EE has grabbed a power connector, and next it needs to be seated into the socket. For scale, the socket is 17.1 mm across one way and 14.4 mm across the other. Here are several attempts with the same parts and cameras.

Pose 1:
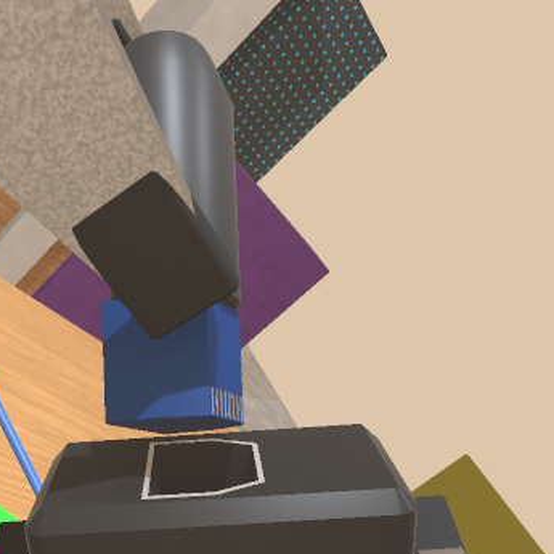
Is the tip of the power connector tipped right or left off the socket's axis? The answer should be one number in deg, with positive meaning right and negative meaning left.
-2.3
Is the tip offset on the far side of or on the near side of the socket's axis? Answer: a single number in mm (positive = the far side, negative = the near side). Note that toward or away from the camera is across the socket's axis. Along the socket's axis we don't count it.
2.1
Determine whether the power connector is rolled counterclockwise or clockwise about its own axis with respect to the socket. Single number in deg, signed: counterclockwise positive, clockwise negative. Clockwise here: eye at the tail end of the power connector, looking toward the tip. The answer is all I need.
-23.4
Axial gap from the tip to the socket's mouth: 5.3 mm

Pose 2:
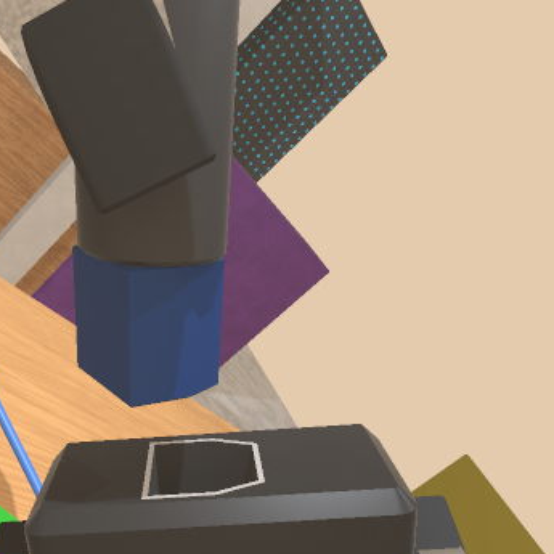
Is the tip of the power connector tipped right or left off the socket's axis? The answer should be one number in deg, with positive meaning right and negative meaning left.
-5.9
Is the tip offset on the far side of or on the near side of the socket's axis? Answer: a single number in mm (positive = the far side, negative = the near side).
2.2
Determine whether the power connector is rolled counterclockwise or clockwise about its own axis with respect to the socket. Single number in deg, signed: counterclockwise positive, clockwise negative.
30.3
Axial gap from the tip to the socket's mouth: 12.3 mm

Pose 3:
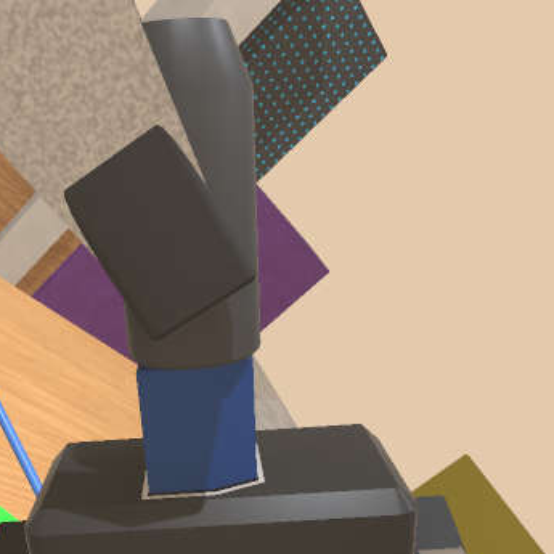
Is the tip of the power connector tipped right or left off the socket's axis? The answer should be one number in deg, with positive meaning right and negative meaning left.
0.0
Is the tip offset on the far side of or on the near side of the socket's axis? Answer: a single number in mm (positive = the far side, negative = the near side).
0.0
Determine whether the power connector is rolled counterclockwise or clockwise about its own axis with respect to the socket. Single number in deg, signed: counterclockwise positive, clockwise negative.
0.0
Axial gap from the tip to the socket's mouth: 0.2 mm

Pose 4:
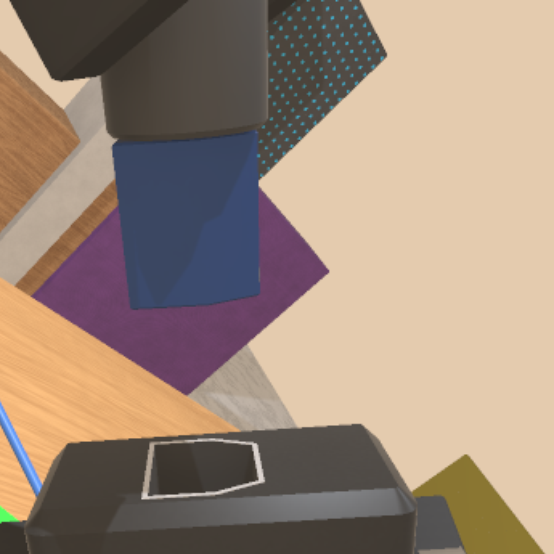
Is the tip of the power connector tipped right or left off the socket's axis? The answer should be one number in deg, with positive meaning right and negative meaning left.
-0.2
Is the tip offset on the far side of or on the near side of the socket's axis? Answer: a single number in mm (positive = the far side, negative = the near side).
-4.5
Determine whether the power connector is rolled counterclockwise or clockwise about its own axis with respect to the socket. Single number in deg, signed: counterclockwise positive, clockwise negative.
-2.1
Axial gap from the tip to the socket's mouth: 25.4 mm

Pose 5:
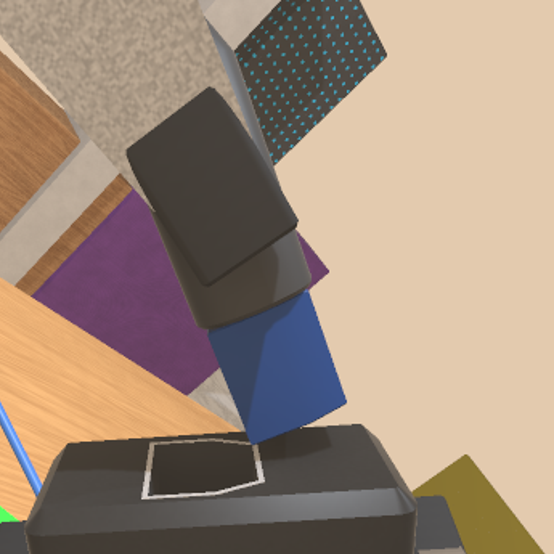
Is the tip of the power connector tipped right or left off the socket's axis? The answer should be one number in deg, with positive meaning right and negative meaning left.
18.7
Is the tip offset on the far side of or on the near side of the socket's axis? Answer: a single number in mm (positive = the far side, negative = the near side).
8.4
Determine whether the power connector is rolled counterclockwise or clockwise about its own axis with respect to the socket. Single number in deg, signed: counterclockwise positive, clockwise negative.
0.0
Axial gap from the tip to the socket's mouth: 4.2 mm

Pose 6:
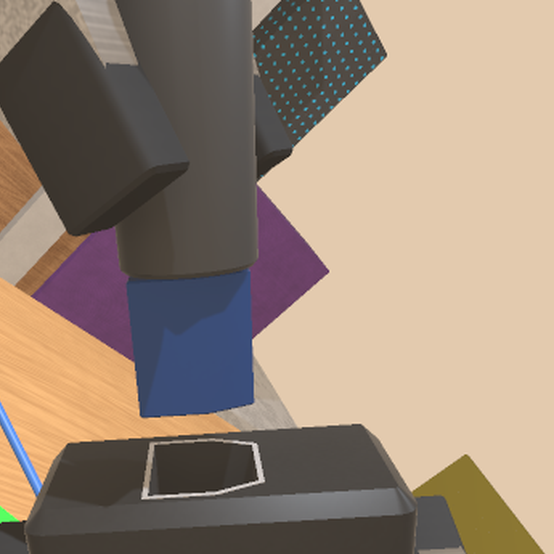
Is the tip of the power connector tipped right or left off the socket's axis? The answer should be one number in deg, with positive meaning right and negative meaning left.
-0.2
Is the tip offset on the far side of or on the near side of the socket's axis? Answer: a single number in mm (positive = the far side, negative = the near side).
-0.2
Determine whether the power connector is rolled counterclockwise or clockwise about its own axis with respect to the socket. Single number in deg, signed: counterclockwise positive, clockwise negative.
0.0
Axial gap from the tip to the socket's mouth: 10.6 mm

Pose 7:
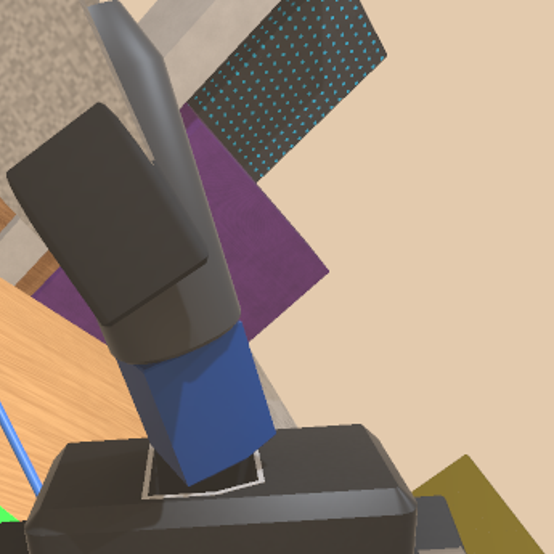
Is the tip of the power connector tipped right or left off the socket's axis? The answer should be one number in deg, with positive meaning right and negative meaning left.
14.7
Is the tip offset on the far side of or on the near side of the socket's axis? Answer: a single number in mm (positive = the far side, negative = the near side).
0.8
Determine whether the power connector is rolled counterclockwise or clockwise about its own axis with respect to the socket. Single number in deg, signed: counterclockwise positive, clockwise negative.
20.1
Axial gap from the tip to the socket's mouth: 2.8 mm

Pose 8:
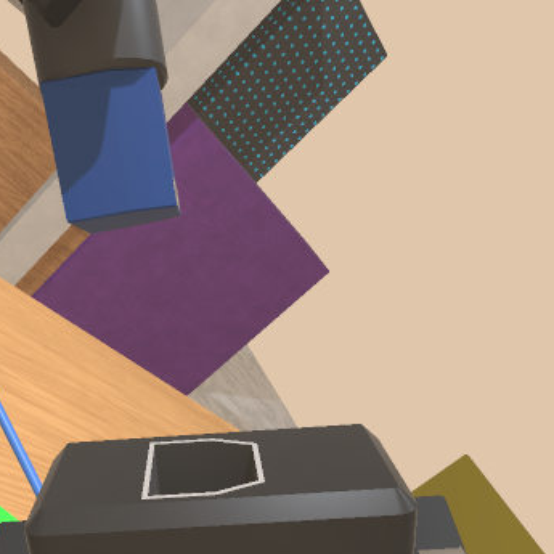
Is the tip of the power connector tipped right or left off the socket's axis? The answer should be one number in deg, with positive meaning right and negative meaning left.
4.6
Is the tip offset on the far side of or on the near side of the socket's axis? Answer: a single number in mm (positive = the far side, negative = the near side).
14.4
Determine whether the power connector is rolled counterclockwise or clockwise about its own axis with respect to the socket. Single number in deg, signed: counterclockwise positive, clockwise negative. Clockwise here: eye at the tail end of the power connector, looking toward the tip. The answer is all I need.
0.0
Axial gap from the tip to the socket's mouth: 31.3 mm
